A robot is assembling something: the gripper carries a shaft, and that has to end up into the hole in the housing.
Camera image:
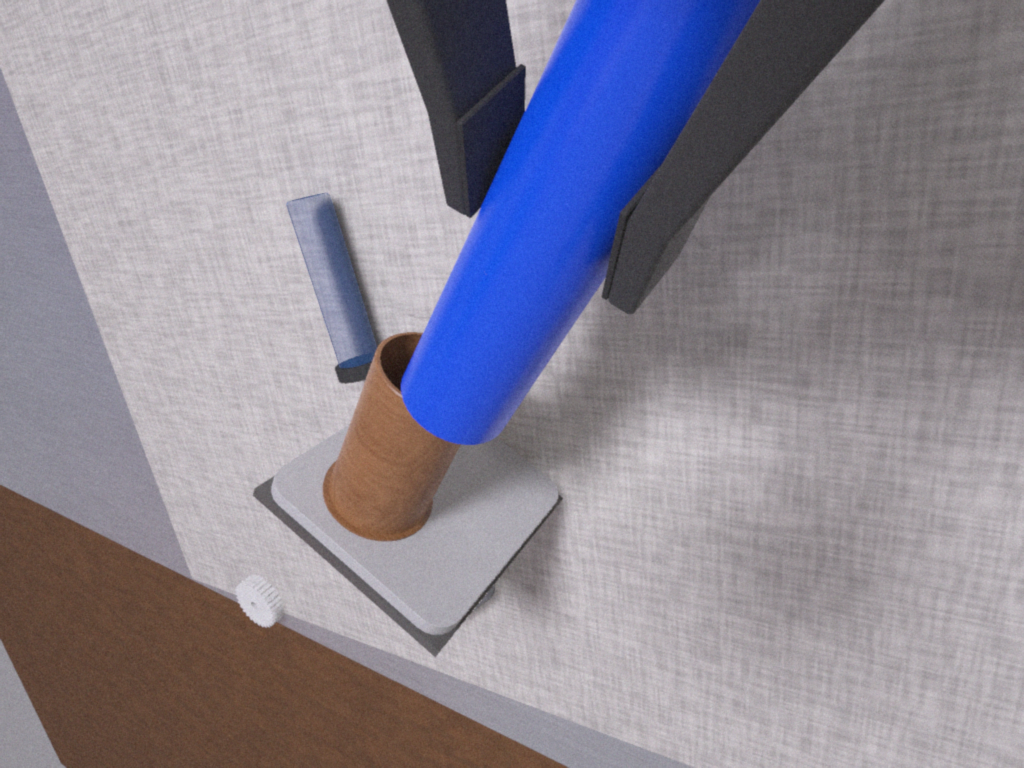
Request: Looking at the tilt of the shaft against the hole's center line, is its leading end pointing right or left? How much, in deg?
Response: left, 2°
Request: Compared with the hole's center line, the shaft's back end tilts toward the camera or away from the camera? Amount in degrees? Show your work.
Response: Leading end at (455, 398)
50 mm back along its center line: (531, 264)
If it were straight, that would be at (527, 251)
The difference has a component of 9.2 px toward the camera
At about 1.84 px/mm, that's 9.2 / 1.84 = 5.0 mm
Its back end leans asin(5.0 / 50) = 6° that way, so its leading end points away from the camera
Answer: toward, 6°
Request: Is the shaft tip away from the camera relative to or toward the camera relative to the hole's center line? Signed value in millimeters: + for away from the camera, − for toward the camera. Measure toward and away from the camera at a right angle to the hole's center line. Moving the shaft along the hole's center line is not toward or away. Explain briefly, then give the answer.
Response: Leading end at (455, 398), hole at (433, 369)
Gap along the axis ≈ 3.1 mm
Pushed straight in, it lands at (452, 406)
Its miss has a component of 25.3 px toward the camera
Scale that way ≈ 2.14 px/mm
Offset = 25.3 / 2.14 = 11.8 mm
Answer: -11.8
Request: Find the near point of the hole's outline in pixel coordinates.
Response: (417, 401)
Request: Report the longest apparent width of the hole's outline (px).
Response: 109 px
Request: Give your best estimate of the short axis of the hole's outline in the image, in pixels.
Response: 66 px
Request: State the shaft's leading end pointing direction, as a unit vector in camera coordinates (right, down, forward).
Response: [-0.41, 0.64, 0.66]
